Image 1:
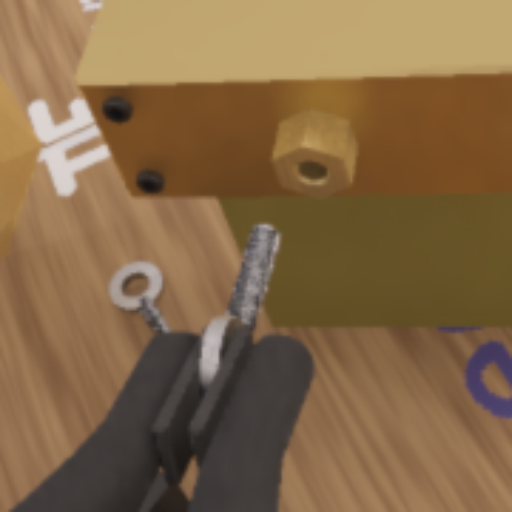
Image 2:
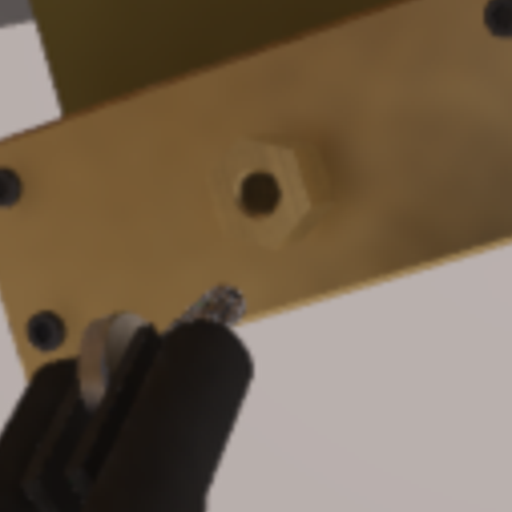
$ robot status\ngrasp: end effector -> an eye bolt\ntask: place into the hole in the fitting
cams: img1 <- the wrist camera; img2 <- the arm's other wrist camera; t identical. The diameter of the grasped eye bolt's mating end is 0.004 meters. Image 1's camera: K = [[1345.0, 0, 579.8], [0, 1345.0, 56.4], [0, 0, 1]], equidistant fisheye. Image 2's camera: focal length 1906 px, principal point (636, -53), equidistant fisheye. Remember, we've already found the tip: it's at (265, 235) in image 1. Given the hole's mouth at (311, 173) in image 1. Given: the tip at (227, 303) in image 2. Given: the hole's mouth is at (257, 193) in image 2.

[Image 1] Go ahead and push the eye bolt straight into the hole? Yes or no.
No. Swing the eye bolt's back end 4.0° right and 9.4° farther from the camera, pivoting on its tip. Shift the eye bolt 5 mm right and 9 mm farther from the camera. Then guide it straight in.
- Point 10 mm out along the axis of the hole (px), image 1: (302, 229)
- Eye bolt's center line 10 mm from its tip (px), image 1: (249, 290)
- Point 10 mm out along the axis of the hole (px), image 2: (217, 202)
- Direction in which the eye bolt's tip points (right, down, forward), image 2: [0.14, -0.13, 0.98]
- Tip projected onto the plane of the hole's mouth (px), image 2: (298, 278)
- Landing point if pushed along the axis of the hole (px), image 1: (286, 129)

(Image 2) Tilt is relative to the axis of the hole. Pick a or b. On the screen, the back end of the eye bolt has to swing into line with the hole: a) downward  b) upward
b
